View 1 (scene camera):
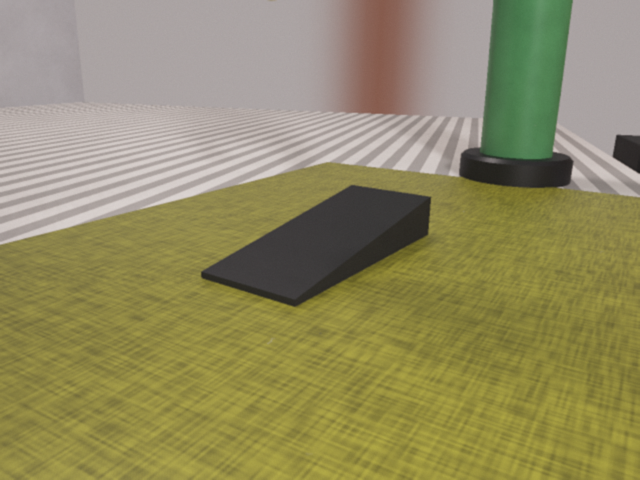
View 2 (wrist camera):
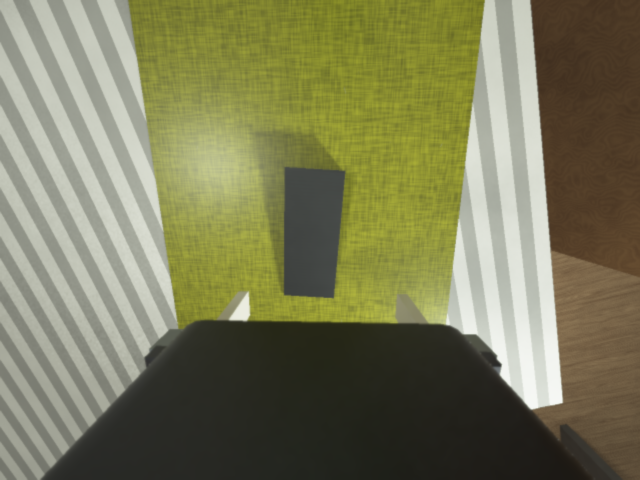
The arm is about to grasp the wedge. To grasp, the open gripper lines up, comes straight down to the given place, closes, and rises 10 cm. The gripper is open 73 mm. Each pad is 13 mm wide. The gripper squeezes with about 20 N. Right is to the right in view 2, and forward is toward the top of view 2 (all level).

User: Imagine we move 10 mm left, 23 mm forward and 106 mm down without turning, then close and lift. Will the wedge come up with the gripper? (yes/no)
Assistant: yes

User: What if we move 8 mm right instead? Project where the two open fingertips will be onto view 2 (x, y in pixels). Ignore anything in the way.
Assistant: (265, 302) and (410, 304)

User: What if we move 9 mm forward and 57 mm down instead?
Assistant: (272, 253) and (373, 255)

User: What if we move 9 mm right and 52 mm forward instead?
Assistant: (263, 198) and (424, 200)

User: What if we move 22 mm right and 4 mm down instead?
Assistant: (293, 299) and (436, 301)
